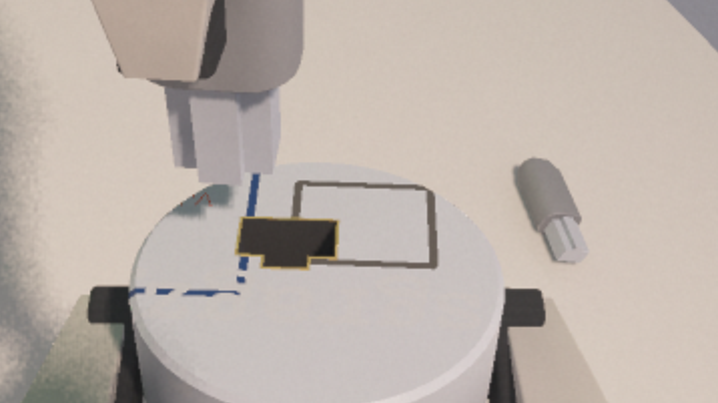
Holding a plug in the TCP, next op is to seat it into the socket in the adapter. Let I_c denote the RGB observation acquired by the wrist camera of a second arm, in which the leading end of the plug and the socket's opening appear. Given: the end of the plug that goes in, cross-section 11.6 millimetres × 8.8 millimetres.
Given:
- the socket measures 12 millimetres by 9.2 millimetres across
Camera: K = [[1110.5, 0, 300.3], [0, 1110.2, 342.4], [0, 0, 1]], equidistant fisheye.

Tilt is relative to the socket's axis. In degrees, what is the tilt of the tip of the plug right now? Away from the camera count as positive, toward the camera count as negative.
+8°
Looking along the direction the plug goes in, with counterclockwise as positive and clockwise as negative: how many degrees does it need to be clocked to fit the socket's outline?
4°
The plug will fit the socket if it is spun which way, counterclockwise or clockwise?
counterclockwise
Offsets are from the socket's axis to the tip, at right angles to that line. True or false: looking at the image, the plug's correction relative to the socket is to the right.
True
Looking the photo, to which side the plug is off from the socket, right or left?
Left
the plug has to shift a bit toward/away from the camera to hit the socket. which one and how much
toward, 0.8 mm
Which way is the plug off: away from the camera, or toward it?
away
